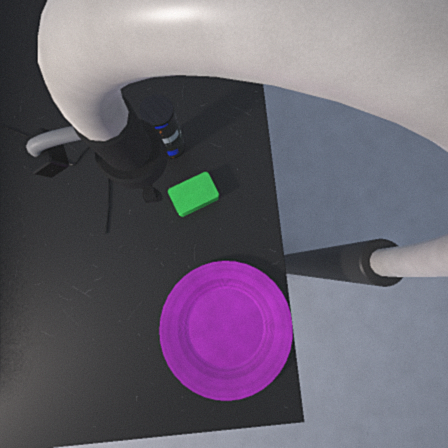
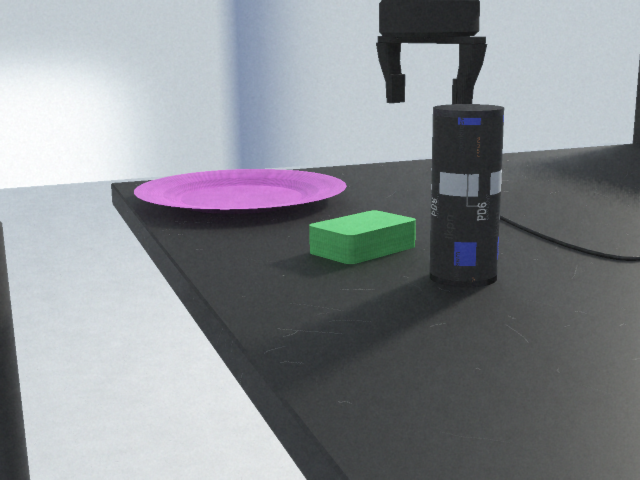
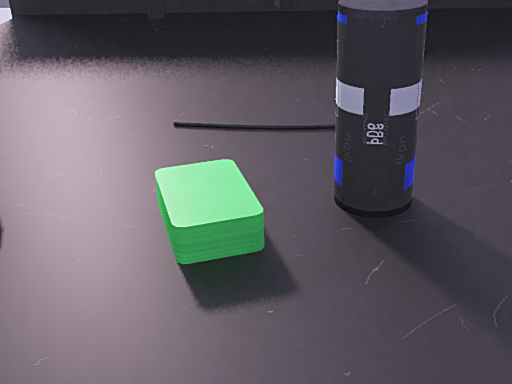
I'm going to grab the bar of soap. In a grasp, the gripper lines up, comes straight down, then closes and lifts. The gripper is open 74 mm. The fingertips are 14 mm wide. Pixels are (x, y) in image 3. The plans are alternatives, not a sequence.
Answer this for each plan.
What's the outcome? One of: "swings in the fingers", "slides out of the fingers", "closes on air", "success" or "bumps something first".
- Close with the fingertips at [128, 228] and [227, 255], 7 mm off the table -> slides out of the fingers
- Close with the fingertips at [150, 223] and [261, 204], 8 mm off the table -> success
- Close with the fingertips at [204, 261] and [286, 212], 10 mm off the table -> slides out of the fingers
